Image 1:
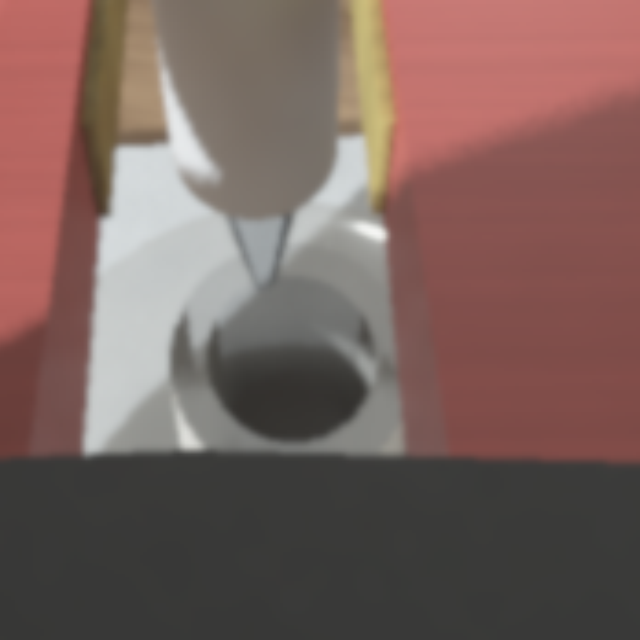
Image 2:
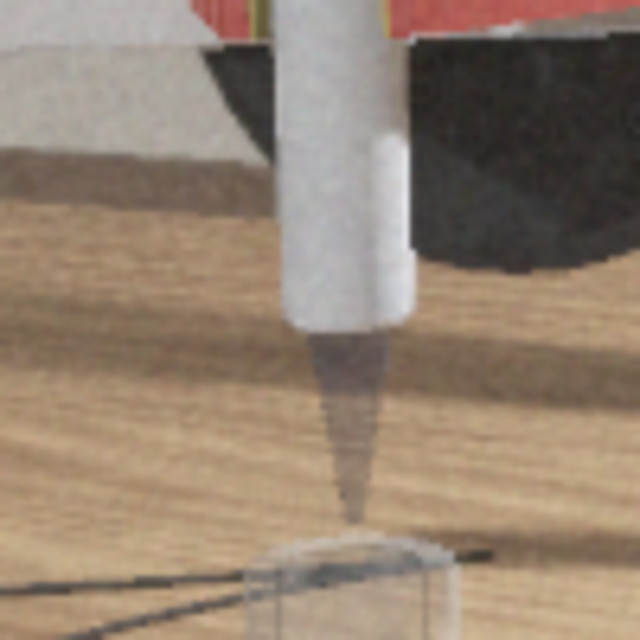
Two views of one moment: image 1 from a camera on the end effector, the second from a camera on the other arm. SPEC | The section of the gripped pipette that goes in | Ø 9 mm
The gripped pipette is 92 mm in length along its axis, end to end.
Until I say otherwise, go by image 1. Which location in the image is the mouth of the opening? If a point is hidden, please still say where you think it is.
[291, 355]
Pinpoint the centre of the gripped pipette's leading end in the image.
[264, 281]
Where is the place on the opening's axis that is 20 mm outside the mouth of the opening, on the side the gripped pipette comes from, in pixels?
[287, 241]
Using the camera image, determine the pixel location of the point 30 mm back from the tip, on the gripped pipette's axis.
[251, 84]
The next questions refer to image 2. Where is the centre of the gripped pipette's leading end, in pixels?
[354, 522]
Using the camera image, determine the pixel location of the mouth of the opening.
[349, 565]
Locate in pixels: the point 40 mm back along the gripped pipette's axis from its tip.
[342, 131]
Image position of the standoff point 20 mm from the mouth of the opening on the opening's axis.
[342, 379]
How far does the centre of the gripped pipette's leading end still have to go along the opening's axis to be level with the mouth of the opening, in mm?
6.0 mm
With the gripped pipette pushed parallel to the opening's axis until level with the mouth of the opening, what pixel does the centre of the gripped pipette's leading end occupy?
[356, 578]
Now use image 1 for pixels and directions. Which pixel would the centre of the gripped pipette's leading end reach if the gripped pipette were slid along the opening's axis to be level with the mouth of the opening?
[265, 312]
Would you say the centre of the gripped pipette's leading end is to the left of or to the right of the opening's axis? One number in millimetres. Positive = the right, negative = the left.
-2.1
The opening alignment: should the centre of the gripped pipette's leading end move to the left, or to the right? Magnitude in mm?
Right, 2.1 mm
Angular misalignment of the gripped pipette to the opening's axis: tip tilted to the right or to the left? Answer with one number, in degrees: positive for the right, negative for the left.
0
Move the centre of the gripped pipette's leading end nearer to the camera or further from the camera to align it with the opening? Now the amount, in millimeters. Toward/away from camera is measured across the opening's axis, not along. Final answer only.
Nearer, 4.1 mm
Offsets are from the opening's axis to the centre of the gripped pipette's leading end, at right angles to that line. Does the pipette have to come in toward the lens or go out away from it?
in
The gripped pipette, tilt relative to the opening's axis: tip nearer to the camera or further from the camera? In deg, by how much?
Further, 1°
